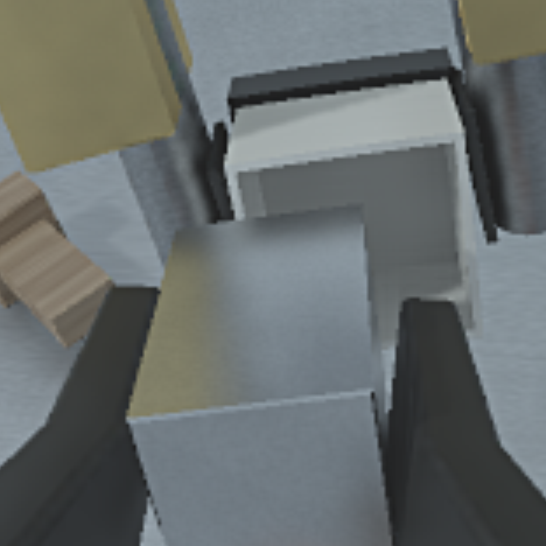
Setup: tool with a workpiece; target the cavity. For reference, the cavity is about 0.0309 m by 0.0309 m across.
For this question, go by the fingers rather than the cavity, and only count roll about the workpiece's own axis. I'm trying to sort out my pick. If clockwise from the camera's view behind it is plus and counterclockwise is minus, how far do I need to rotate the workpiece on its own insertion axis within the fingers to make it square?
11°
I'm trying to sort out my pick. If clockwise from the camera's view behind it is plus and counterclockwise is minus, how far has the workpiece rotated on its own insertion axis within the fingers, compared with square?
-11°
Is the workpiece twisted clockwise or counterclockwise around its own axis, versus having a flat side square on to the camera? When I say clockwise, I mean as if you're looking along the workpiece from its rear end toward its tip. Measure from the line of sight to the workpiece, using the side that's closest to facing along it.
counterclockwise
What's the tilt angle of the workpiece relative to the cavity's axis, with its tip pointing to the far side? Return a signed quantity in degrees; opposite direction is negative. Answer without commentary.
0
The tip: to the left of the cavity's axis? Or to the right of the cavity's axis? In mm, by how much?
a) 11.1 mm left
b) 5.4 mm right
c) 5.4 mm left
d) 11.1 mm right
a
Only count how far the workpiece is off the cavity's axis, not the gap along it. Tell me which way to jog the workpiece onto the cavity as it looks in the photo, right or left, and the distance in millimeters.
Right, 11.1 millimeters
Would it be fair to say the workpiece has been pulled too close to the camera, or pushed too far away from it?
pushed
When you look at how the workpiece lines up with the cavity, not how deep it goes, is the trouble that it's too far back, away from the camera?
Yes
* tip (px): (283,295)
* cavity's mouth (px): (360,253)
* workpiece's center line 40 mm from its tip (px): (271,465)
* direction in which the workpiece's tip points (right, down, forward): [0.00, -0.60, 0.80]
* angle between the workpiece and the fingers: 0°
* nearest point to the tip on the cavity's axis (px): (360,265)
